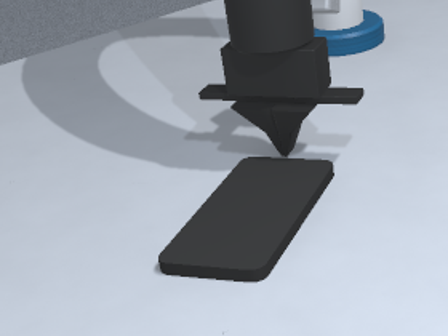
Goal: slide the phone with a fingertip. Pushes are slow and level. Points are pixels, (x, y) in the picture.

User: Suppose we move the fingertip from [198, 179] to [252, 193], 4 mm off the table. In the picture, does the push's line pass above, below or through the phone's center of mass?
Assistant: Above it

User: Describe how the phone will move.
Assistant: It slides, and turns clockwise by about 10° (seen from above).
